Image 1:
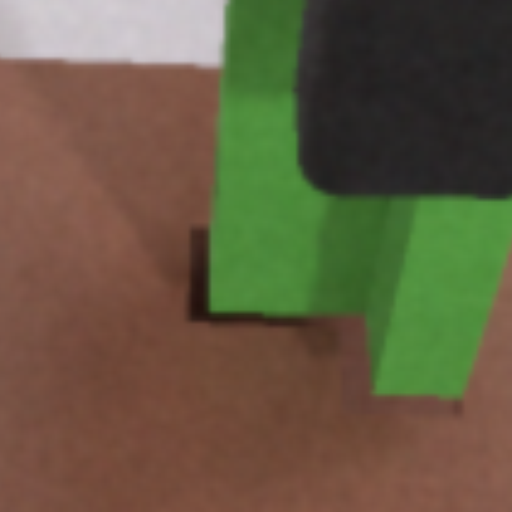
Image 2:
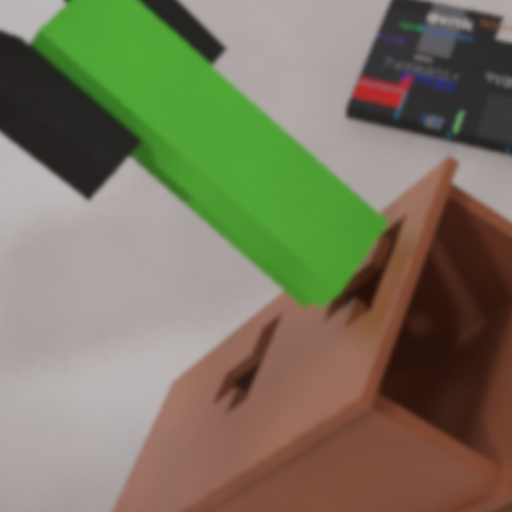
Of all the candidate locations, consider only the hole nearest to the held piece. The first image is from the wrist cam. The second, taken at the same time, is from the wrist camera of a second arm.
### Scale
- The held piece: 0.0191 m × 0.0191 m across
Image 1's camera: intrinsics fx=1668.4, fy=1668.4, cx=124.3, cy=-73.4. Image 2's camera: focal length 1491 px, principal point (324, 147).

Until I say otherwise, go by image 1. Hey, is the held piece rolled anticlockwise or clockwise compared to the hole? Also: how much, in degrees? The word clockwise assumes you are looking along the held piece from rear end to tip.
1.7° anticlockwise

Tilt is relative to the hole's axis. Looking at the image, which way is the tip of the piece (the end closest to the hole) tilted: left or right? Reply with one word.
right

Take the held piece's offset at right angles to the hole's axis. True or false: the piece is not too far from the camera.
True

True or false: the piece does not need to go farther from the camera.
False

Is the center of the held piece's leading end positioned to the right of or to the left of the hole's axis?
right

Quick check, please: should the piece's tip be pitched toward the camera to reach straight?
No
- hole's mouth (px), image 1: (321, 279)
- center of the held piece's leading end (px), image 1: (328, 283)
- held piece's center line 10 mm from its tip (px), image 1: (340, 215)
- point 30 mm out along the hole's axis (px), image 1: (360, 129)
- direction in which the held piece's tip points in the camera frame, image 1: [0.00, 0.67, 0.74]
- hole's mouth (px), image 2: (359, 283)
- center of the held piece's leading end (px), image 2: (337, 278)
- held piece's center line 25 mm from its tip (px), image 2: (231, 185)
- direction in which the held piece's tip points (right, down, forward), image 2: [0.75, 0.66, 0.08]
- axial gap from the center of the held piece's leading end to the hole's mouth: 4.1 mm
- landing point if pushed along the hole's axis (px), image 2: (356, 290)
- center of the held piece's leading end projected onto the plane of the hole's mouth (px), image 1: (324, 300)

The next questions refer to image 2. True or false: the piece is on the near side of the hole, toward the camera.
True
